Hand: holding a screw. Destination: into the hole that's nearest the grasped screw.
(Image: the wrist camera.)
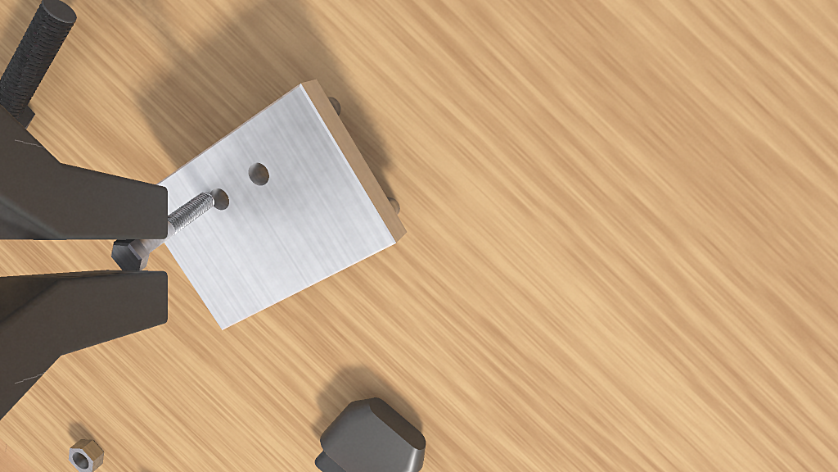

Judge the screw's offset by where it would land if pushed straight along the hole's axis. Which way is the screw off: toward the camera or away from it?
Away from the camera, 2.8 mm.
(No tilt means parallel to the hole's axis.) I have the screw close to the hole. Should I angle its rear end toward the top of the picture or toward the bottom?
Top
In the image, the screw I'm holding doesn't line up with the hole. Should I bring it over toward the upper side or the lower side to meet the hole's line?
lower
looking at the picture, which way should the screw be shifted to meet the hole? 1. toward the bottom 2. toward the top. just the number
1
